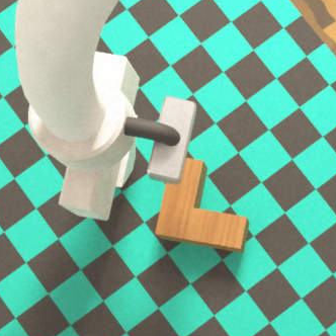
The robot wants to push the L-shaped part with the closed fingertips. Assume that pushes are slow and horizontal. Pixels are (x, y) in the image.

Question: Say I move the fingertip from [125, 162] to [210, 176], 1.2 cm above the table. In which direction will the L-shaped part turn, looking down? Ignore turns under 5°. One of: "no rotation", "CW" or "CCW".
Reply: CW
